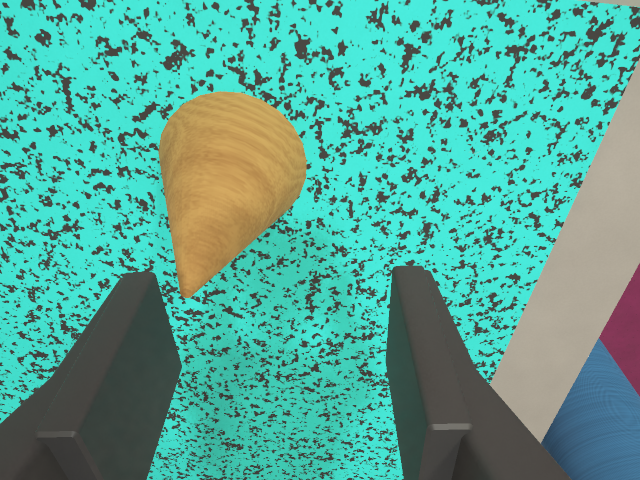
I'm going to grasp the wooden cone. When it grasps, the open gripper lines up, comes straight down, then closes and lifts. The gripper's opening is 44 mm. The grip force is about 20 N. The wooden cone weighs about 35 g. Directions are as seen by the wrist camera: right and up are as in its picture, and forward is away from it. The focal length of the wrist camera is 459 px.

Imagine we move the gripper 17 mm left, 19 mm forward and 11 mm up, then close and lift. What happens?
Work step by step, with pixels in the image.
Open fingertips: (123, 265) and (304, 260)
Their height above the table: 66 mm
Way in: clear.
The fingers overlap it by 6 mm from their tips.
Width at the pads: 7 mm
Once gripped, the pads press on it about 20° from head-on.
Weight: about 35 g
Center of mass: (224, 189), 0 mm horizontally from the middle of where it's gripped
The pads can hold that.
Answer: It's held firmly, and lifts cleanly.

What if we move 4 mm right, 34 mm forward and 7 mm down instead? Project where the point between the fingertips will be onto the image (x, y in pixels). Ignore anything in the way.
(304, 325)

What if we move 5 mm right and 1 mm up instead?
(305, 314)

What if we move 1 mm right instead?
(282, 320)

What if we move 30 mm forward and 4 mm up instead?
(289, 284)
